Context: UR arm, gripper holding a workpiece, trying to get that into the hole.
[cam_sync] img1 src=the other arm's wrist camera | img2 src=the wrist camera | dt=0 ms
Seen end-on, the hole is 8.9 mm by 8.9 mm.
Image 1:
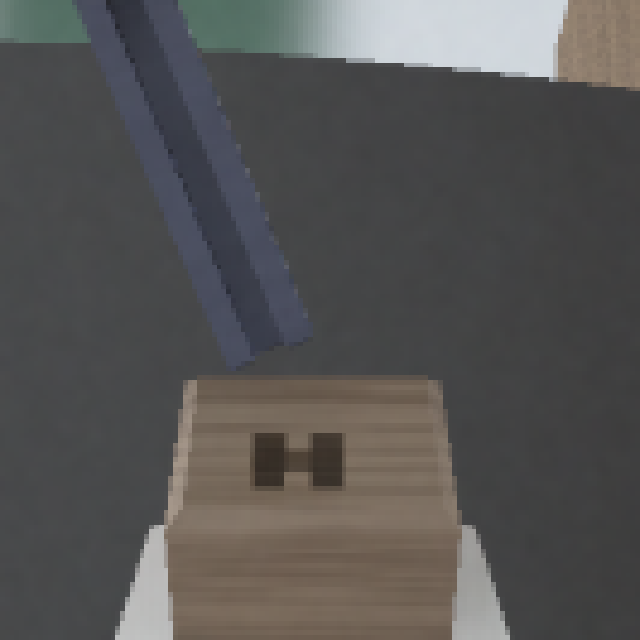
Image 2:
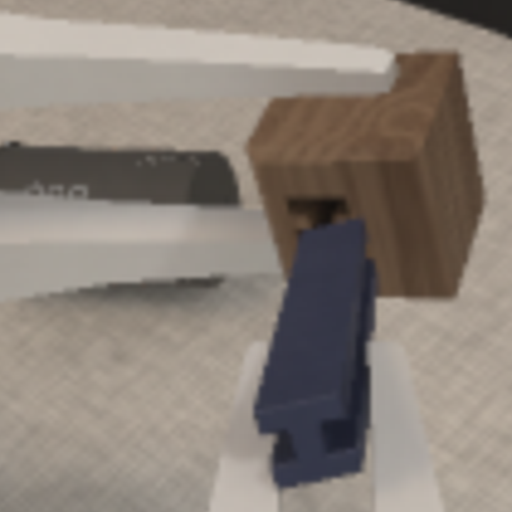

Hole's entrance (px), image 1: (297, 460)
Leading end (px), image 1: (271, 346)
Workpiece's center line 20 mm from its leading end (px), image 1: (190, 152)
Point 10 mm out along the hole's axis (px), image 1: (296, 371)
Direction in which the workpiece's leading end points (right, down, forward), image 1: [0.37, 0.87, 0.33]
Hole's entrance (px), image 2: (322, 223)
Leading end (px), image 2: (340, 252)
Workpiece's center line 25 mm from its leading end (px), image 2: (329, 317)
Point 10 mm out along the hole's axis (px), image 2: (301, 270)
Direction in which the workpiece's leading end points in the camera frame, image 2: [0.08, -0.36, 0.93]
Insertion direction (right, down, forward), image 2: [0.29, -0.69, 0.67]
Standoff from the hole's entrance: 9 mm
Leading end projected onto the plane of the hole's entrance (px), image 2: (358, 209)
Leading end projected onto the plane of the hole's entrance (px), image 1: (272, 426)
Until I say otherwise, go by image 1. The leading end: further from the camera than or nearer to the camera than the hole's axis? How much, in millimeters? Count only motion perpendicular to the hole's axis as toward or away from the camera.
6 mm further
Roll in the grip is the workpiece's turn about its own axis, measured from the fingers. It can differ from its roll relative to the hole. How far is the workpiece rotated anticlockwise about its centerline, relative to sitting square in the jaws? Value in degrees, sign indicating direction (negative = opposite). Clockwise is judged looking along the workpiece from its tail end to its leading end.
+14
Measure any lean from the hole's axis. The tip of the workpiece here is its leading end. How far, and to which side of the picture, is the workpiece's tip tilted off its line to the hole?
21° to the right
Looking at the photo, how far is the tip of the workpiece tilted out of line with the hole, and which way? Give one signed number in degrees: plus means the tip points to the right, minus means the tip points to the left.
21°
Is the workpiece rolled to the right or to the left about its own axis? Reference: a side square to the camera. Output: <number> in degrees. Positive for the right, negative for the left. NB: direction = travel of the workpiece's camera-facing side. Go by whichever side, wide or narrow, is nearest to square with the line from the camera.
-4
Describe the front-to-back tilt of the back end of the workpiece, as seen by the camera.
Leaning away from the camera
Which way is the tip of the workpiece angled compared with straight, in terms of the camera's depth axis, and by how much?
Toward the camera, 18°
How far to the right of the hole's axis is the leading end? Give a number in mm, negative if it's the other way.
-2
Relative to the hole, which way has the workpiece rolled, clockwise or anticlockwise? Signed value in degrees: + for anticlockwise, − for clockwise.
+6
